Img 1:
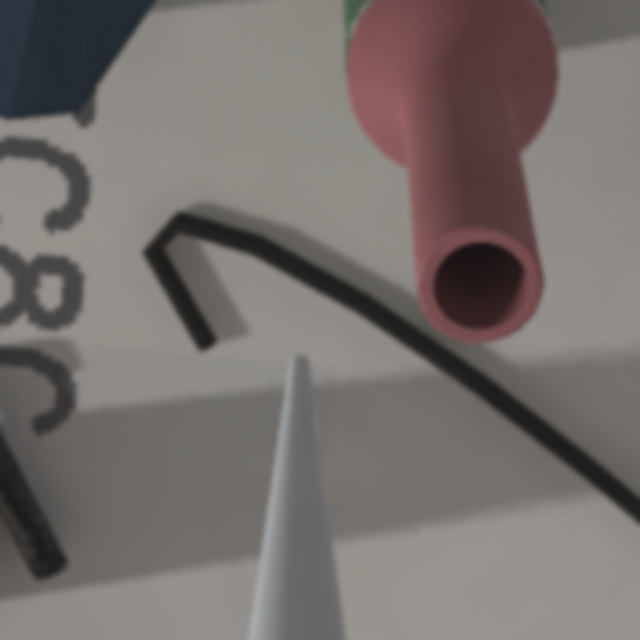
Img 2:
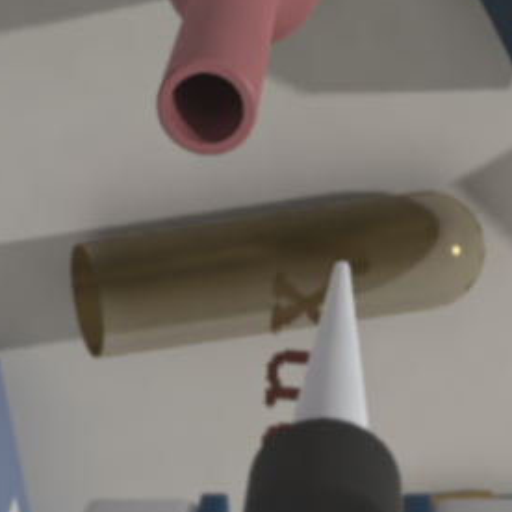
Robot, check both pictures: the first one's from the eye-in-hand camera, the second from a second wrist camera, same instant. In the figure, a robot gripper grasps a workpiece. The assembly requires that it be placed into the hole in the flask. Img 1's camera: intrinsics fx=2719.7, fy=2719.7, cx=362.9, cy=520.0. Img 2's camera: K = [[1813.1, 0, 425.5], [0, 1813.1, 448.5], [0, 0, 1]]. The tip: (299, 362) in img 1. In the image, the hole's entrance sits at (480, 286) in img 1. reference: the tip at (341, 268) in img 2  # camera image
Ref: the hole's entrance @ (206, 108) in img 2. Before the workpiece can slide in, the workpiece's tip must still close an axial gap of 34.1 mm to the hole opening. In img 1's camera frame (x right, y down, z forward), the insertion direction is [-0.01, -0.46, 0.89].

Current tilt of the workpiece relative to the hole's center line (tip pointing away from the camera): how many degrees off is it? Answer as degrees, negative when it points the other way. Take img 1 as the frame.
-4
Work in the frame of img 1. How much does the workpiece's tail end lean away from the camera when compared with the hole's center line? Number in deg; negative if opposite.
4
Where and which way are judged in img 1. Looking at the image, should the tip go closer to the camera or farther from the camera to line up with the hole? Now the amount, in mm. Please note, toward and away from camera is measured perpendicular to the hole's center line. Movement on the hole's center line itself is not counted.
8 mm farther
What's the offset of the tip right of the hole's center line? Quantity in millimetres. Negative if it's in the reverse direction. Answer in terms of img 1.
-17
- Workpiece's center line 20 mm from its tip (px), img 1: (299, 478)
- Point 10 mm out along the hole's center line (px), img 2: (199, 136)
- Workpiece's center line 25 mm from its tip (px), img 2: (335, 354)
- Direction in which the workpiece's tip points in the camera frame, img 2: [-0.02, -0.44, 0.90]
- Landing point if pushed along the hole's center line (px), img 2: (347, 159)
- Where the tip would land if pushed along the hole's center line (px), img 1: (302, 221)
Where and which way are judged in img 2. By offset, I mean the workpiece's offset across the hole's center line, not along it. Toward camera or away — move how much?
4 mm toward the camera.
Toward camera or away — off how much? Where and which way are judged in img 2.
4 mm away from the camera.
